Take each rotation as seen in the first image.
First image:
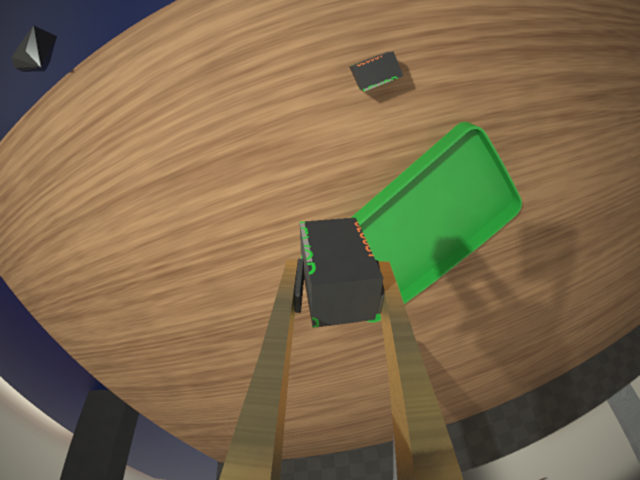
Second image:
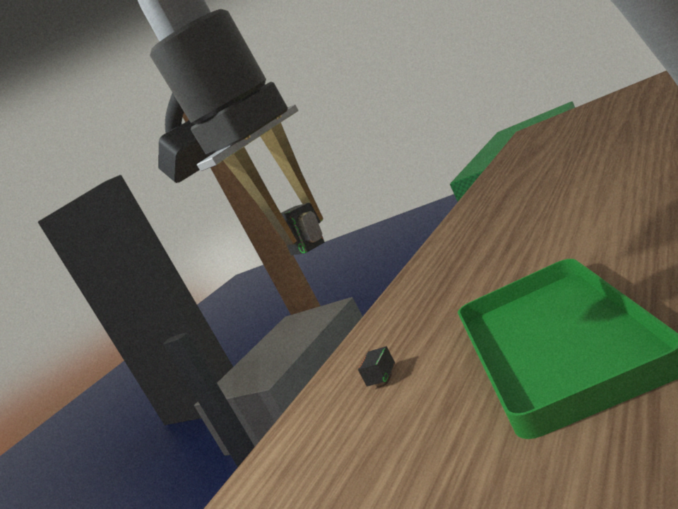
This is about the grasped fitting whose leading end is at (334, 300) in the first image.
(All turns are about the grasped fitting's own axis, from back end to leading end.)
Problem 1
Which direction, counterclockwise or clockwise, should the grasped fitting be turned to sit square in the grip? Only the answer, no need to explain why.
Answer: clockwise
